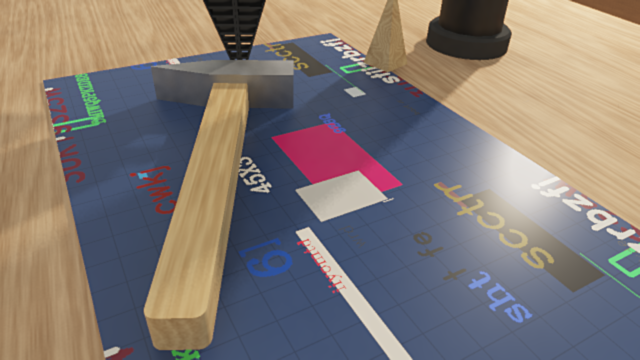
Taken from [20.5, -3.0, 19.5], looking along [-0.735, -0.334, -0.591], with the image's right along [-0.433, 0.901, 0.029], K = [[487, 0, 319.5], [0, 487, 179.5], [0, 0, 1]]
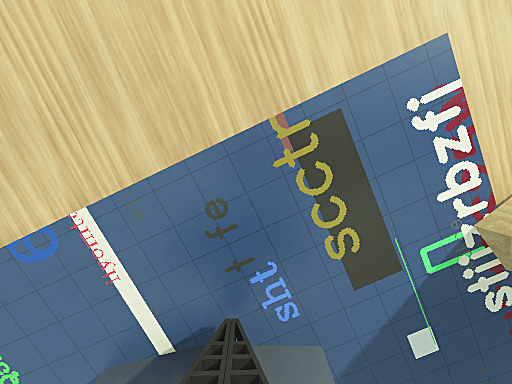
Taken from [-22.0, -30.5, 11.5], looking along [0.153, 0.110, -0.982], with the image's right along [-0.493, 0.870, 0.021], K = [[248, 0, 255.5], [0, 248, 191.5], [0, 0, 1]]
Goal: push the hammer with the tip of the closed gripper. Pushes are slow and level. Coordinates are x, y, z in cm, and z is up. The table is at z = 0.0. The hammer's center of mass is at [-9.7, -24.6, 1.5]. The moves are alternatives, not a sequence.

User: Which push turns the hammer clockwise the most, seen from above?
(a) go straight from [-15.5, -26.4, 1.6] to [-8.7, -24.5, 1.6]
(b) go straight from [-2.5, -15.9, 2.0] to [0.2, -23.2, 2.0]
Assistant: (b)

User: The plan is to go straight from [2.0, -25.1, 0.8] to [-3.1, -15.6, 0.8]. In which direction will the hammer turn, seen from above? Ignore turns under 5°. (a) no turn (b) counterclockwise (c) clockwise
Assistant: b

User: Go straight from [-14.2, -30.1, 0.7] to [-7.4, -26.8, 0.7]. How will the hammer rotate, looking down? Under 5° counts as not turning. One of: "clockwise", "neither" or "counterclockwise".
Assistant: counterclockwise
